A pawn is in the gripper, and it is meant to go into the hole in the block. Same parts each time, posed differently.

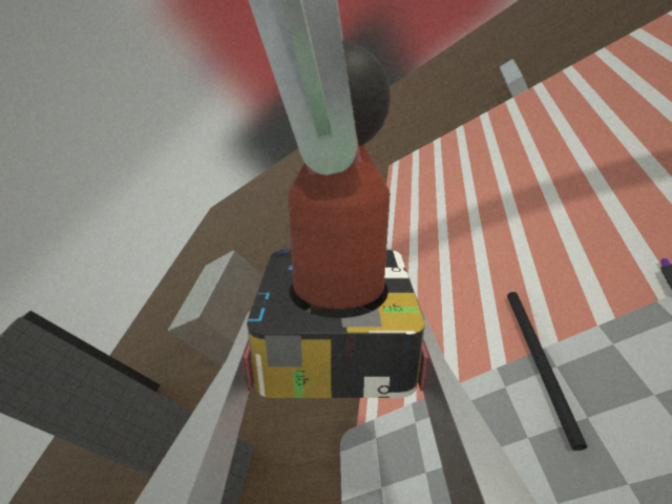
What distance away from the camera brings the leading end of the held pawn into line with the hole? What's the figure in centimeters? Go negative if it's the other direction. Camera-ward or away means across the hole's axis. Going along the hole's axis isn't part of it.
0.00
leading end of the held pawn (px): [338, 284]
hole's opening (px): [338, 288]
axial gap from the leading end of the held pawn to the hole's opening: 0.16 cm

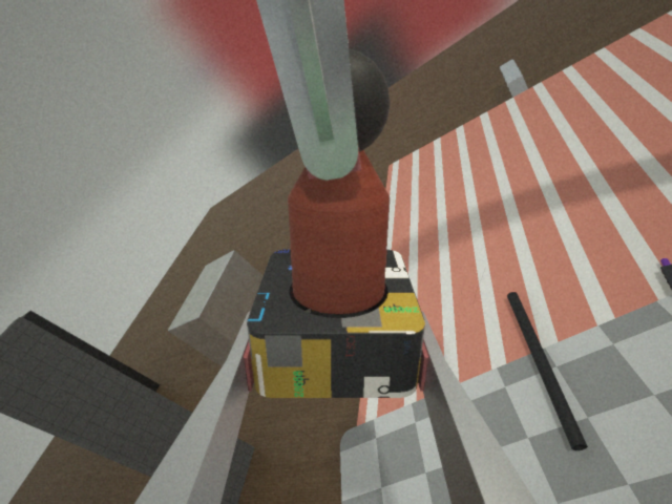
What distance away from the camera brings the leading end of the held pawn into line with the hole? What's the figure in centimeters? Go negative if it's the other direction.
0.10
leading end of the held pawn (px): [338, 289]
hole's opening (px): [338, 288]
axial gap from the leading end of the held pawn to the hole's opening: 0.04 cm

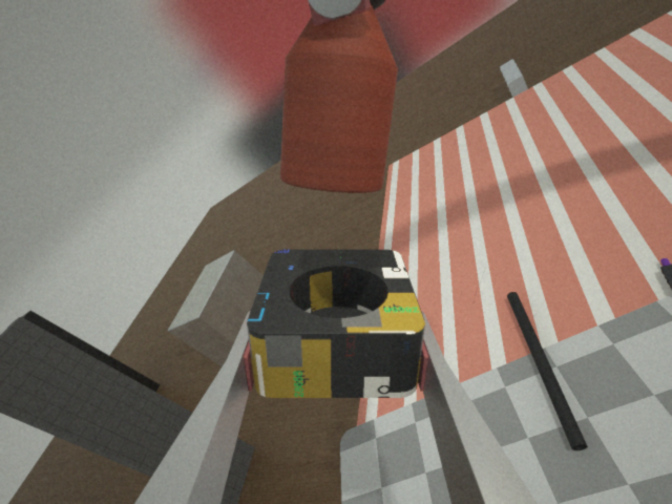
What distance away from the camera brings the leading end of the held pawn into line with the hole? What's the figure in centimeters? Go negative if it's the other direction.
-0.08
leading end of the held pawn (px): [331, 183]
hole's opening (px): [338, 288]
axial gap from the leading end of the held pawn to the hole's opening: 3.12 cm

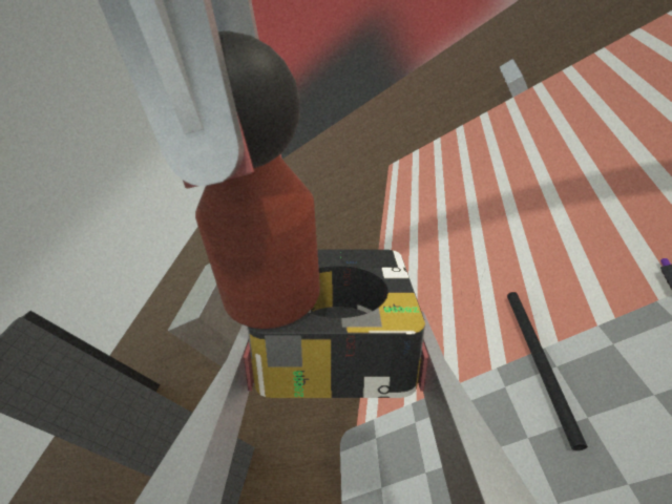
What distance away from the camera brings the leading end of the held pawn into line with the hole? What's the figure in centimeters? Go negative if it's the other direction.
0.49
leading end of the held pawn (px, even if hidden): [271, 291]
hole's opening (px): [338, 288]
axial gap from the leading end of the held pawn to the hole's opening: 0.33 cm

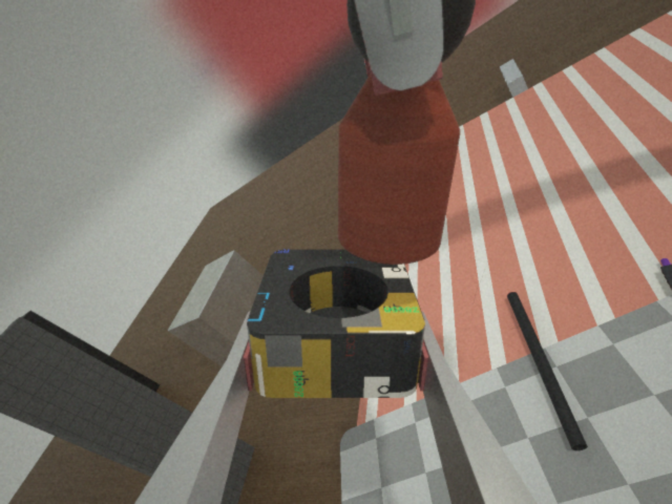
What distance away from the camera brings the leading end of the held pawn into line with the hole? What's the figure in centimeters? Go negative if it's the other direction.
0.39
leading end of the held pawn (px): [388, 237]
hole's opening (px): [338, 288]
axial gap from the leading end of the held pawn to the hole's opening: 1.86 cm
